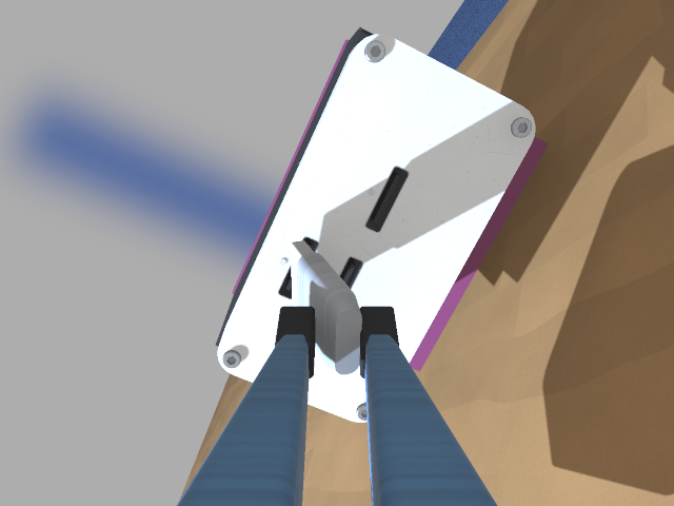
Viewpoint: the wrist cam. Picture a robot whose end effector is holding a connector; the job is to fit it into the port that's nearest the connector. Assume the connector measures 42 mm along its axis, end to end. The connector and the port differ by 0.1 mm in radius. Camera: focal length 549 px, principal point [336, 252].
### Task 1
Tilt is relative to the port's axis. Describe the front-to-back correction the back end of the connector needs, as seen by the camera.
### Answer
Leaning toward the camera

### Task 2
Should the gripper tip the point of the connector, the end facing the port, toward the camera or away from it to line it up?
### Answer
Away from it

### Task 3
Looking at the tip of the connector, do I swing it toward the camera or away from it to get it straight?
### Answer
Away

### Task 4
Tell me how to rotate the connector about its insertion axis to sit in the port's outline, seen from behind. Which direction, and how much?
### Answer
Clockwise, 25 degrees

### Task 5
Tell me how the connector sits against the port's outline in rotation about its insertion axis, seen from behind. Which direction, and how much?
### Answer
Counterclockwise, 25 degrees

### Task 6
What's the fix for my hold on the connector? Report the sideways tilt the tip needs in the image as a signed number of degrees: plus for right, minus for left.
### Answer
17°

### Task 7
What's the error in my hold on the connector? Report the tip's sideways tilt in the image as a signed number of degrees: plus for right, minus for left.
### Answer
-17°
